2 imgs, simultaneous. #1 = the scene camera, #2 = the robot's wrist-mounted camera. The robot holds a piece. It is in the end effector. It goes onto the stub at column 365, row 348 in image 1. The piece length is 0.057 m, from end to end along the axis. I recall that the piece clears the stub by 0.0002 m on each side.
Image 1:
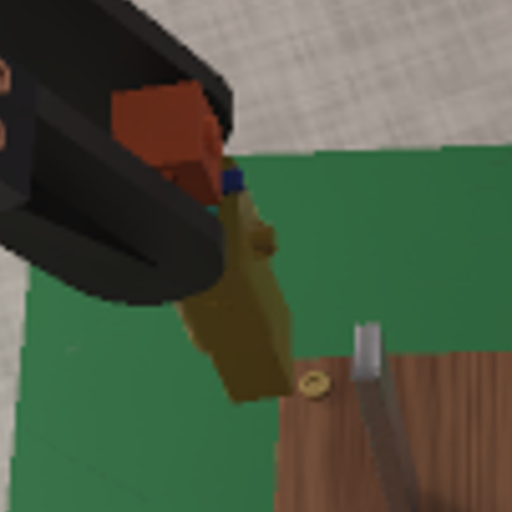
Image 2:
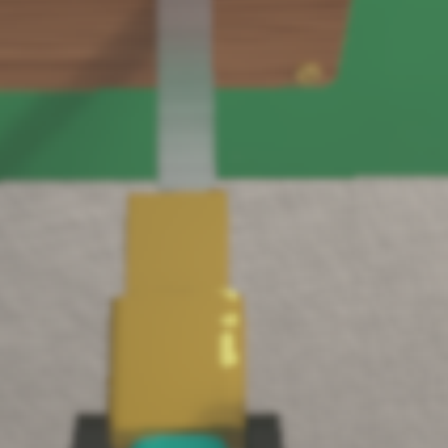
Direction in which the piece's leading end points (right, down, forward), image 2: [0.00, -0.93, 0.37]
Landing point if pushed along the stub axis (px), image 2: [178, 203]
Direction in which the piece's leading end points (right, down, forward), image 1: [0.10, 0.47, 0.87]
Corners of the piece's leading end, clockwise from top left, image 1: [227, 319], [290, 310], [295, 396], [231, 405]
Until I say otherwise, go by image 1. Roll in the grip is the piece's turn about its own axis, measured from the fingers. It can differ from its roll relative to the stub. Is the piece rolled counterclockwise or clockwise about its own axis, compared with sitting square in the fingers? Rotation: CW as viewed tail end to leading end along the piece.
Counterclockwise
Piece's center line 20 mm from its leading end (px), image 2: [178, 332]
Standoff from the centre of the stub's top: 0.5 mm
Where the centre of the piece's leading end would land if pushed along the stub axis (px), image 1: [261, 359]
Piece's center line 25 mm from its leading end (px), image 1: [217, 261]
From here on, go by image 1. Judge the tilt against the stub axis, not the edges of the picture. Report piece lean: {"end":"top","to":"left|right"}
{"end":"top","to":"left"}
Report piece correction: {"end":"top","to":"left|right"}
{"end":"top","to":"right"}
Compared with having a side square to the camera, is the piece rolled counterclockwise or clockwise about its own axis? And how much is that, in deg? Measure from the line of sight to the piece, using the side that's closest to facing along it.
18° clockwise
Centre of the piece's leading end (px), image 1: [261, 357]
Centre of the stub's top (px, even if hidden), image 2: [187, 248]
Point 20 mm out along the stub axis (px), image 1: [345, 269]
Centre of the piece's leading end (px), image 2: [178, 206]
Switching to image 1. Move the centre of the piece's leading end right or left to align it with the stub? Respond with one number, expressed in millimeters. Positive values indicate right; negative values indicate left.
+14.1
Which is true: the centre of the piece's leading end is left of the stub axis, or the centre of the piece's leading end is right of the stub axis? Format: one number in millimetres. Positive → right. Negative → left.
-14.1
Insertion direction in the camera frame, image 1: [0.04, 0.49, 0.87]
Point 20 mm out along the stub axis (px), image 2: [189, 370]
